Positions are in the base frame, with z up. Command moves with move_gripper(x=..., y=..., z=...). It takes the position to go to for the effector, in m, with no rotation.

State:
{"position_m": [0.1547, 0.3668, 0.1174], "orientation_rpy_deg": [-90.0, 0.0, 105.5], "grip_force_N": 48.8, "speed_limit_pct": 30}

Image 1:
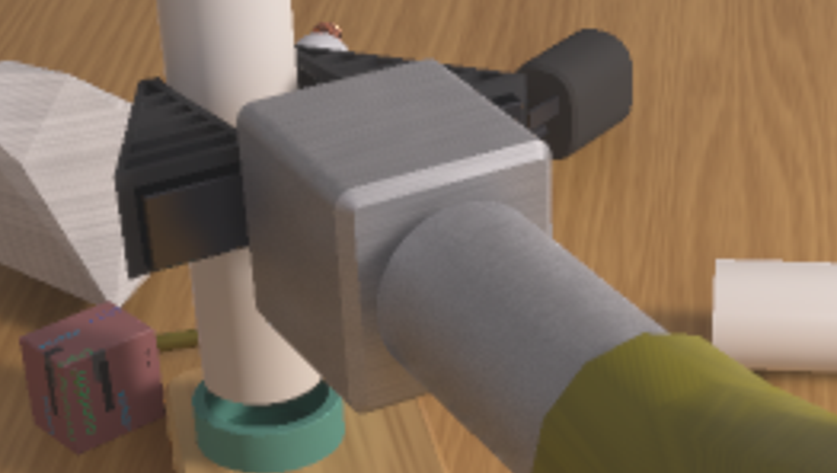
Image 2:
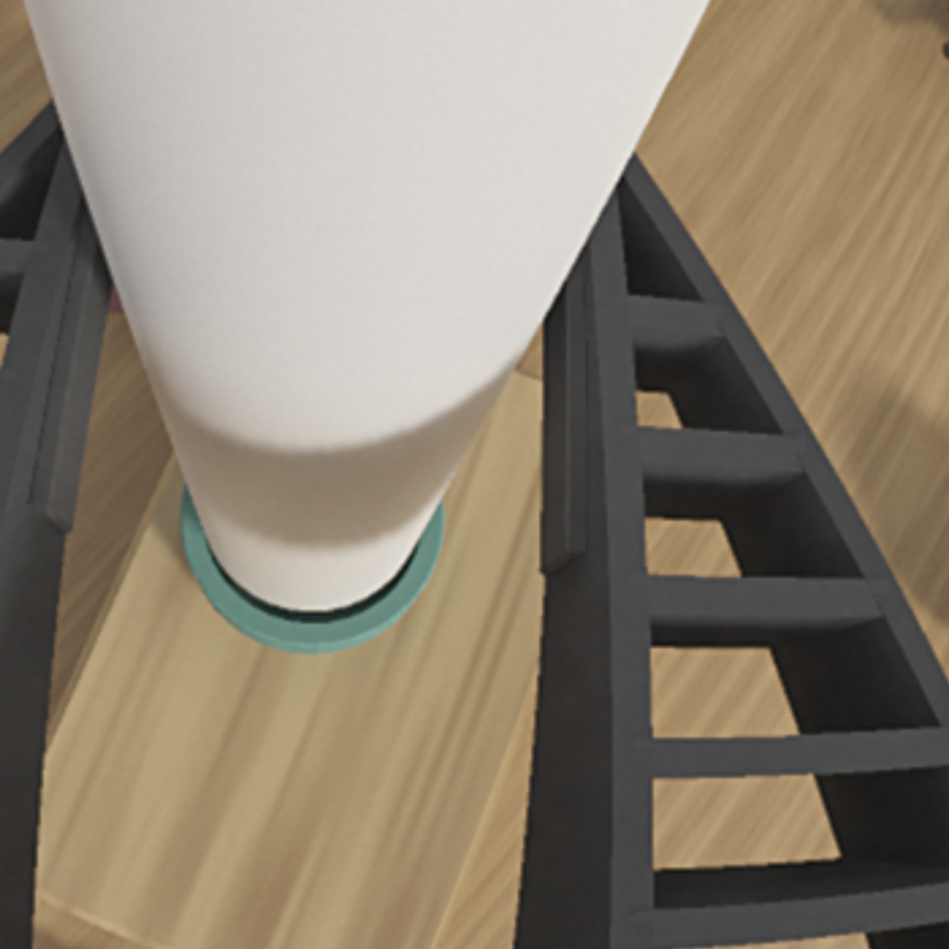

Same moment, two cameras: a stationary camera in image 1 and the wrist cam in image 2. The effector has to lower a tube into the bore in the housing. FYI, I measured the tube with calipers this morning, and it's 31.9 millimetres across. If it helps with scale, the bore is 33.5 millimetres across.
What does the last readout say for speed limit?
30%
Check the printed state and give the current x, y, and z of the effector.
[0.1547, 0.3668, 0.1174]
